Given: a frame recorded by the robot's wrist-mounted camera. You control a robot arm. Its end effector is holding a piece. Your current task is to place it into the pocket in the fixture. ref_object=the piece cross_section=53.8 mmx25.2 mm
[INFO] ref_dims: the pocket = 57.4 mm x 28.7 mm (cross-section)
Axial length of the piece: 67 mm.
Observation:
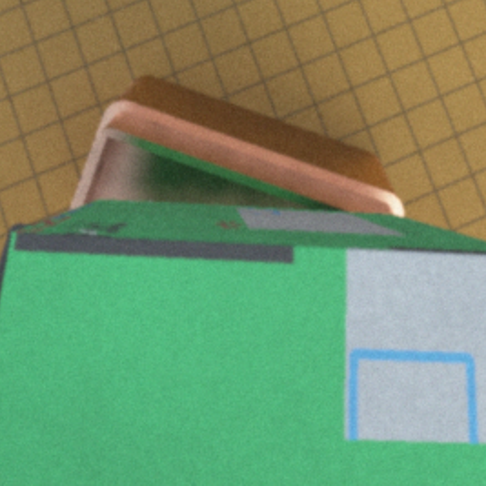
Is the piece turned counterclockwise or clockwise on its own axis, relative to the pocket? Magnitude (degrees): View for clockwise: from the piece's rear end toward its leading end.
14.7 degrees counterclockwise
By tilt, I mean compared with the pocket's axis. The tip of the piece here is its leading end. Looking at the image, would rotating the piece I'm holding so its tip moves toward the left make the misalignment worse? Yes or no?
Yes
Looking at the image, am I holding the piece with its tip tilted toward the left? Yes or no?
Yes
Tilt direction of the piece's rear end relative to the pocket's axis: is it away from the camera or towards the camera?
Towards
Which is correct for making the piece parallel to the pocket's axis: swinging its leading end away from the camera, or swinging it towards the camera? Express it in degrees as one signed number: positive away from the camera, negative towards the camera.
-16.5
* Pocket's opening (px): (225, 266)
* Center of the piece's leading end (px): (243, 287)
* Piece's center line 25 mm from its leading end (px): (252, 315)
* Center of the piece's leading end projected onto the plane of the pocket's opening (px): (245, 270)
